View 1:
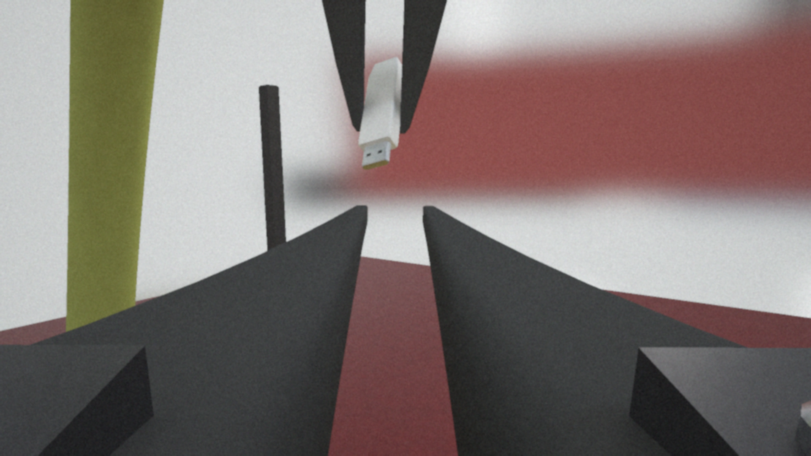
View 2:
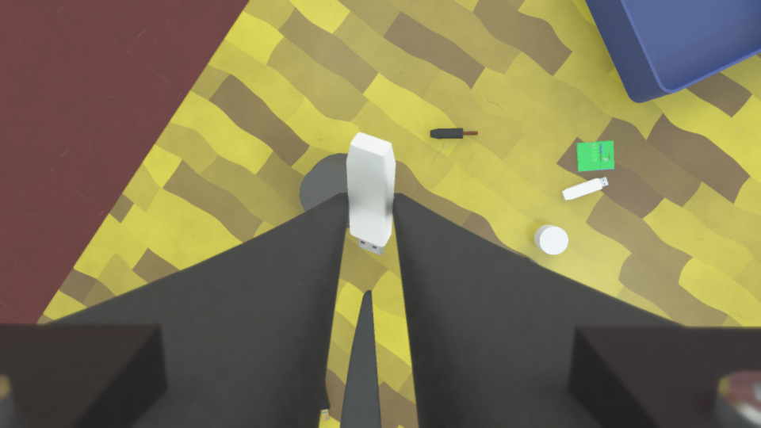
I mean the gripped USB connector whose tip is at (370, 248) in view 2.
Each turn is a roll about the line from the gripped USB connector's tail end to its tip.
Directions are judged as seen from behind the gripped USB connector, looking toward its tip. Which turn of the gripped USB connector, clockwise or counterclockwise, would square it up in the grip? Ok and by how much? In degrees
25 degrees counterclockwise
